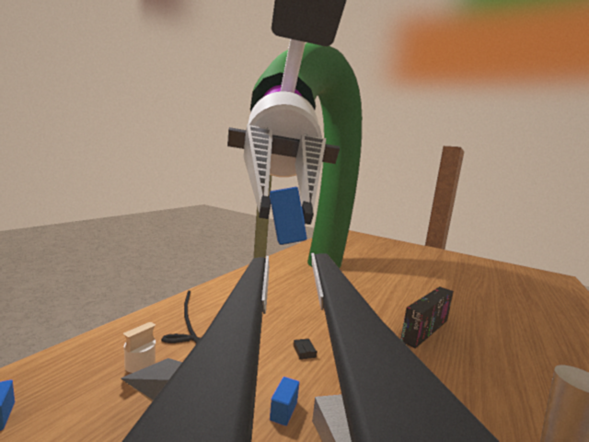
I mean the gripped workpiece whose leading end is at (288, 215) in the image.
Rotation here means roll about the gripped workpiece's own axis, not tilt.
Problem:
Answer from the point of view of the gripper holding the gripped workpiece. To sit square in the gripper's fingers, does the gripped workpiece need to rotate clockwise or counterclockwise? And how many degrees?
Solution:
counterclockwise, 18°

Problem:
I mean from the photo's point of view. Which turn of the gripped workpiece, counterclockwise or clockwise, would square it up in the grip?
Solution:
clockwise

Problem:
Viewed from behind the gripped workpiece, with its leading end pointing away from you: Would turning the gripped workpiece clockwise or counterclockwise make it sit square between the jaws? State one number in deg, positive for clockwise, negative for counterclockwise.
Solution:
-18
